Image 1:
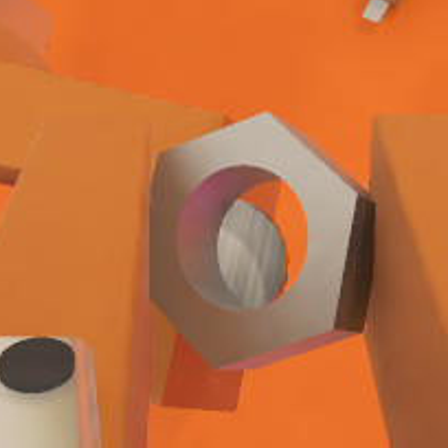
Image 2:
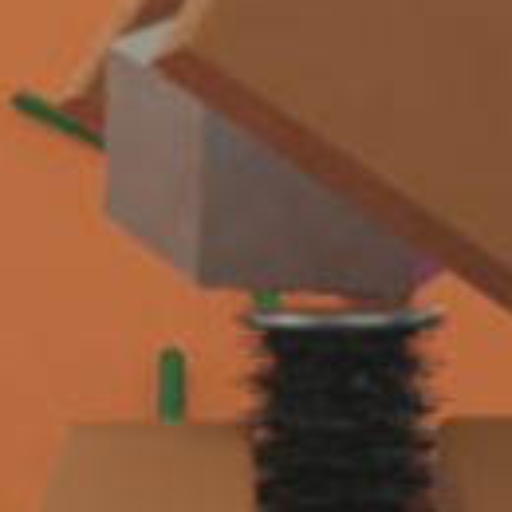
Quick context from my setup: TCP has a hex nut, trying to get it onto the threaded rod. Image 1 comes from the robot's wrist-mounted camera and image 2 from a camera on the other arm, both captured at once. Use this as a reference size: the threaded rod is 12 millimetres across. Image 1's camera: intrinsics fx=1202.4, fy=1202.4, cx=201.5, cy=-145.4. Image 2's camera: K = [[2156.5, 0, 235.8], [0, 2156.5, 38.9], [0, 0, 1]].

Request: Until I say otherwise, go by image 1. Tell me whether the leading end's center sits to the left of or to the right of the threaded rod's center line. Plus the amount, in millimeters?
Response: 4.4 mm right

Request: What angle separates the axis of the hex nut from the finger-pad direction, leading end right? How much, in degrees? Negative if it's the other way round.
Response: 21.9

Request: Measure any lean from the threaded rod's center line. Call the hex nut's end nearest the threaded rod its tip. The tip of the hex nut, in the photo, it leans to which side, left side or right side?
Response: right

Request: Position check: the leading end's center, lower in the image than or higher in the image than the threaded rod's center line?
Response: higher

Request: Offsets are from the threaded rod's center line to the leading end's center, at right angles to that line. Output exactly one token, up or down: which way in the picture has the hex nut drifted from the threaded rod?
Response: up

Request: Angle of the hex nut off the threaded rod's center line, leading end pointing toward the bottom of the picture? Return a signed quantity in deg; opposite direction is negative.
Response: 1.6
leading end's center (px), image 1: [277, 247]
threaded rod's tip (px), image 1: [230, 259]
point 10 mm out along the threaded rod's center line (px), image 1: [232, 253]
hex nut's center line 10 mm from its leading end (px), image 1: [241, 236]
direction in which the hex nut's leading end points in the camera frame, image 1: [0.37, 0.37, 0.85]
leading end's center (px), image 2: [301, 228]
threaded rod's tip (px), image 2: [339, 307]
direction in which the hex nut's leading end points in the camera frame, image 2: [-0.05, 0.96, 0.28]
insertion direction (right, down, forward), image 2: [0.01, 1.00, -0.10]
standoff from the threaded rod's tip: 4.3 mm
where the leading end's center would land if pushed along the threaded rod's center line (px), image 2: [302, 306]
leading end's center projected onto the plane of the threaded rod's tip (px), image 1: [275, 249]

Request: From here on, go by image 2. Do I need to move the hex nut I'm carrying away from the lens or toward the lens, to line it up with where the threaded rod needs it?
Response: I need to move it toward the lens.

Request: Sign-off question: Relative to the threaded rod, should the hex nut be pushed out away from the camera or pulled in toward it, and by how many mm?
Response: In toward the camera, 4.0 mm

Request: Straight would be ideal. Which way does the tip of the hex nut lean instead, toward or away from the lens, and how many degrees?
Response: Away from the lens, 21.6°

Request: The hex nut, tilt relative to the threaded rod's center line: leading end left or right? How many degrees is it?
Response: 4.0° left

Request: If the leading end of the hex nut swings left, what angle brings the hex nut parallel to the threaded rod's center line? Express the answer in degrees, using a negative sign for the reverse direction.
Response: -4.0
